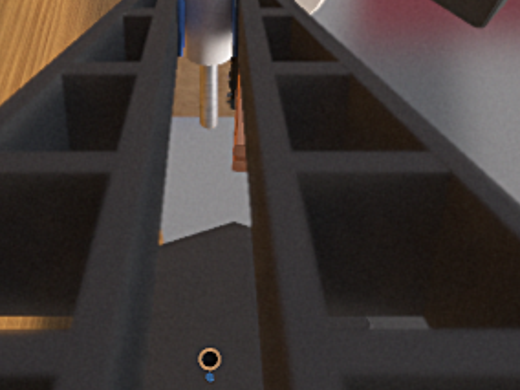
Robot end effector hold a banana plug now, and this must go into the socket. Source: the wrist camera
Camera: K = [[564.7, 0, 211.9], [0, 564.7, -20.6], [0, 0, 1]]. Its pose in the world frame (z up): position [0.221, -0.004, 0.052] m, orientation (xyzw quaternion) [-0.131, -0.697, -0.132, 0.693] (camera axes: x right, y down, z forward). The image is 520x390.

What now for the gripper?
It's lined up and straight, so guide it straight in.
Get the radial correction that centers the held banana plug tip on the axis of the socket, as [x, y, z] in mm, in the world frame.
[0.1, 0.0, 0.1]
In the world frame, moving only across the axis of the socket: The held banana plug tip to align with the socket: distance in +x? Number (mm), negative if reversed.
0
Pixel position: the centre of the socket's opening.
[209, 359]
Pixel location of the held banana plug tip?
[208, 124]
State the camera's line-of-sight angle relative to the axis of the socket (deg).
35
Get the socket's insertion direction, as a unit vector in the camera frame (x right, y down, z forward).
[0.00, 0.93, 0.36]
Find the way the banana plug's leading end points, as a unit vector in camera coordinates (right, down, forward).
[0.00, 0.93, 0.36]
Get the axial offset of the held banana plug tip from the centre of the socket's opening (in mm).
76
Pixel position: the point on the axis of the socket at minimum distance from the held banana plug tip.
[209, 125]
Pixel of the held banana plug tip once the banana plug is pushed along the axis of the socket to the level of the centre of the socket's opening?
[209, 358]
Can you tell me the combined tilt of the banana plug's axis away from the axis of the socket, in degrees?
0
